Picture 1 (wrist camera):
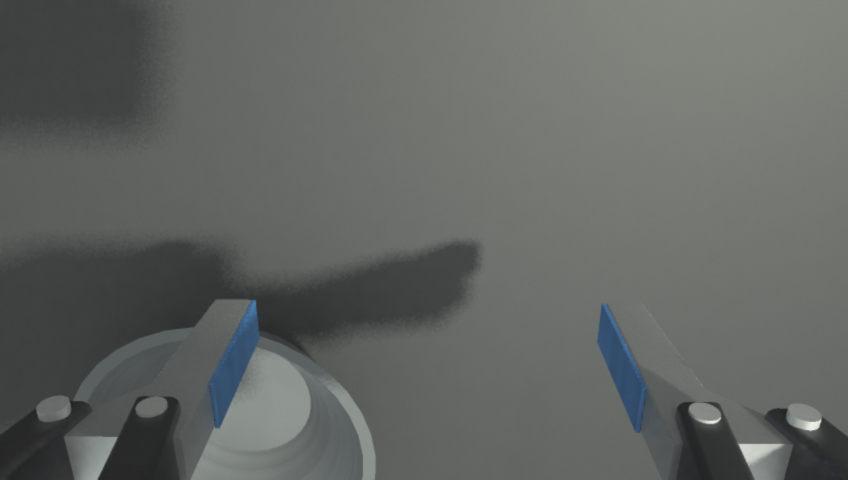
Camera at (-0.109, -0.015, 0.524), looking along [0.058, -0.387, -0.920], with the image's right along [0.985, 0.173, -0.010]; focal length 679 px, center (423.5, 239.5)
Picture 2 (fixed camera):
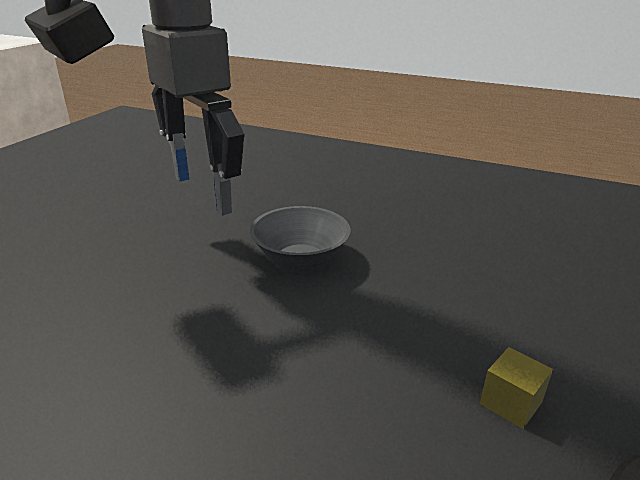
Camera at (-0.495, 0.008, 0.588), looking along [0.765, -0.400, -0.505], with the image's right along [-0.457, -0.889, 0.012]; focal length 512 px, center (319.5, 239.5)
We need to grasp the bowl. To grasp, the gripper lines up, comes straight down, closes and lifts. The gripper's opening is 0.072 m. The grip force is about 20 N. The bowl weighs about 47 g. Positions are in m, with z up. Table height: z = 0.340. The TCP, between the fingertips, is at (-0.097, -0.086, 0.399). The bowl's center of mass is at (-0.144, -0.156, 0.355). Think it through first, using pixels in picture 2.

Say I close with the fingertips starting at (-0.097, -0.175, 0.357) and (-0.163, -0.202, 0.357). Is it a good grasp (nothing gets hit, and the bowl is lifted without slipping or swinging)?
Open fingertips: (297, 217) and (356, 242)
Their height above the table: 0.017 m
Way in: clear.
The fingers overlap it by 0.016 m from their tips.
They meet a corner or a slope.
That's too steep for friction to hold.
Answer: No
